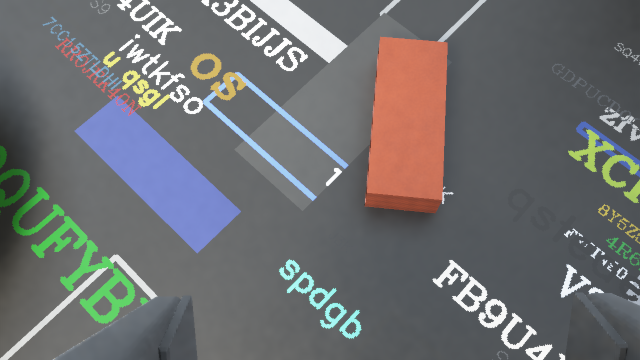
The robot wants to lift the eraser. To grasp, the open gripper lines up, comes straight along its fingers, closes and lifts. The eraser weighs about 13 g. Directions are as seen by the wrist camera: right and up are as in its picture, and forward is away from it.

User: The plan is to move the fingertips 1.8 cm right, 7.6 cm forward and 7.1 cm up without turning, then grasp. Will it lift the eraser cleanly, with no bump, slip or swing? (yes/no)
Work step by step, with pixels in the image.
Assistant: Open fingertips: [302, 49] and [520, 46]
Their height above the table: 2.2 cm
Way in: clear.
Between the pads: nothing. They close 0.5 cm short of it.
Answer: no

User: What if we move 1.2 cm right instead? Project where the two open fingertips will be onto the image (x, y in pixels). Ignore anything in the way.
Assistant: [258, 336] and [630, 334]

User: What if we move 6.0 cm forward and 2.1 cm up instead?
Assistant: [240, 208] and [478, 206]

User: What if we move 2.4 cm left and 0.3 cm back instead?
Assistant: [57, 341] and [438, 338]
